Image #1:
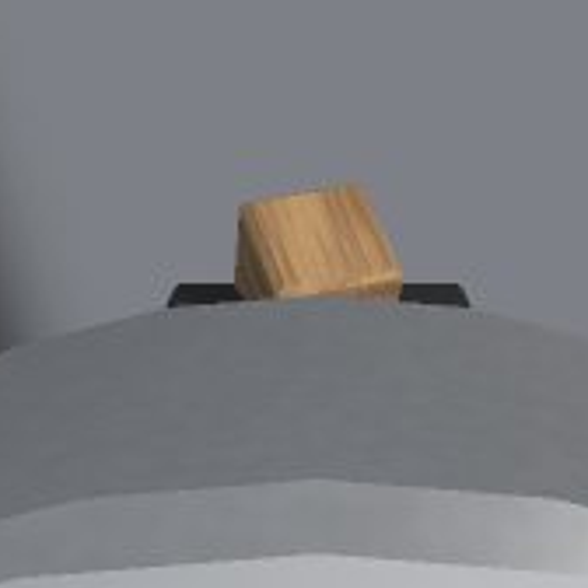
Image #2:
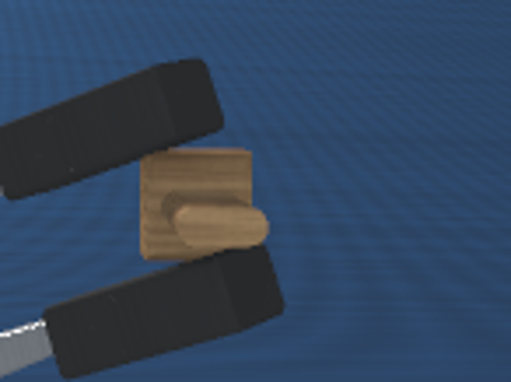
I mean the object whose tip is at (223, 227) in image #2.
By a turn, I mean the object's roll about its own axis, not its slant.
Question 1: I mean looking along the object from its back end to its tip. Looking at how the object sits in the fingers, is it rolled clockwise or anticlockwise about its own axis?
anticlockwise
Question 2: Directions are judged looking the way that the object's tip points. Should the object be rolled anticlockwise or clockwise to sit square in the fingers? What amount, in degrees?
18° clockwise
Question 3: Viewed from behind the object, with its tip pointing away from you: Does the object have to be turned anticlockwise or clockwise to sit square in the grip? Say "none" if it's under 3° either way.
clockwise
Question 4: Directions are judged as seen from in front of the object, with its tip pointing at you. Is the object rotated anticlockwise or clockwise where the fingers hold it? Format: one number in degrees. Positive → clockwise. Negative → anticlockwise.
18
